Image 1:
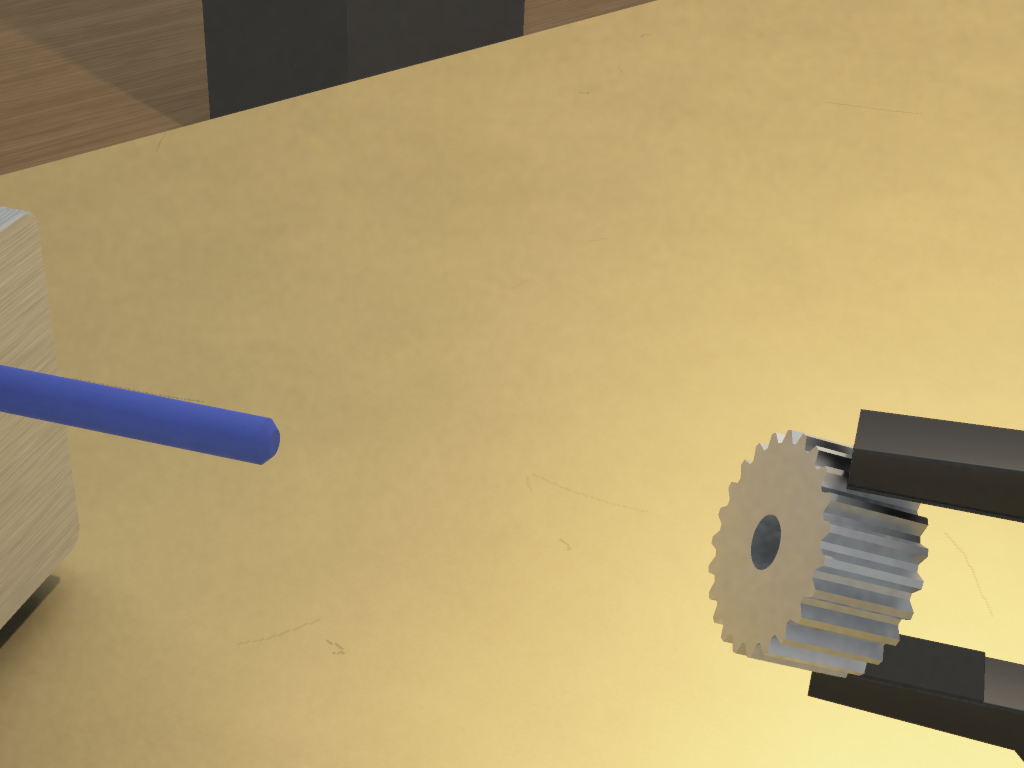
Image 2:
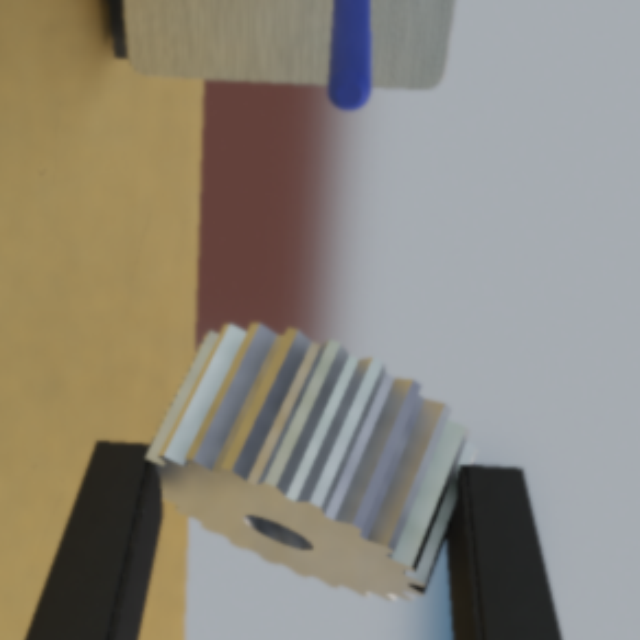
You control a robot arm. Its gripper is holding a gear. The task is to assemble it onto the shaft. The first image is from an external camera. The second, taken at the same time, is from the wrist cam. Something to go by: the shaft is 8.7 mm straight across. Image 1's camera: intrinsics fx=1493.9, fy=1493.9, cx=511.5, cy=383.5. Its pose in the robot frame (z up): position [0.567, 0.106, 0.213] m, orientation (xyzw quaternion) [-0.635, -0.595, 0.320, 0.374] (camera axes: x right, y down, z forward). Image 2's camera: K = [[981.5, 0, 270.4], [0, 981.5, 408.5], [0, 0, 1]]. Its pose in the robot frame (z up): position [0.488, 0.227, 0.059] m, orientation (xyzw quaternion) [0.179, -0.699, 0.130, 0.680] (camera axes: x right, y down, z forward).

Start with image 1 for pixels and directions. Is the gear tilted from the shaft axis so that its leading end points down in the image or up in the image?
Up
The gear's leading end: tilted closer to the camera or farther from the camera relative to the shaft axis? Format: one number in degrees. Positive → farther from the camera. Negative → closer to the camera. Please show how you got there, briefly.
If it were straight, the gear would be seen about 88° from end-on
It's seen about 119° from end-on
Its tail end leans 119 - 88 = 31° farther from the camera, so its leading end points closer to the camera
Answer: -31
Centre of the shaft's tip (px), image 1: [274, 443]
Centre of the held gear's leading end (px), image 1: [765, 542]
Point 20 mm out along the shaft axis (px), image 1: [378, 464]
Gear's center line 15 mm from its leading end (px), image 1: [841, 560]
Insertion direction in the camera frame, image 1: [-0.96, -0.18, 0.22]
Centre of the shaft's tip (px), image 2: [349, 94]
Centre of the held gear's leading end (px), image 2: [334, 407]
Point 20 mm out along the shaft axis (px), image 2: [347, 144]
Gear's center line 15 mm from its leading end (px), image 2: [289, 508]
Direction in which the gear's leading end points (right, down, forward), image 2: [0.40, -0.85, 0.33]
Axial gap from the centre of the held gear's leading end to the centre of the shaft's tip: 88.7 mm
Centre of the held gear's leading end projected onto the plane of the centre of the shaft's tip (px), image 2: [345, 98]
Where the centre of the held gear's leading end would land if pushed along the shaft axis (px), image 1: [276, 443]
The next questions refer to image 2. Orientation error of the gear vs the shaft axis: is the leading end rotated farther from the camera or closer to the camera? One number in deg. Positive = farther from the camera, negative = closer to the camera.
-24
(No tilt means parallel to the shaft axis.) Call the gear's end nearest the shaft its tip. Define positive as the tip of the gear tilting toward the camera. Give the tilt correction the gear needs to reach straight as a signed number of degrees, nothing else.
-24
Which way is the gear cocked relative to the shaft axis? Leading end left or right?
Right
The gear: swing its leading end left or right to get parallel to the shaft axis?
Left
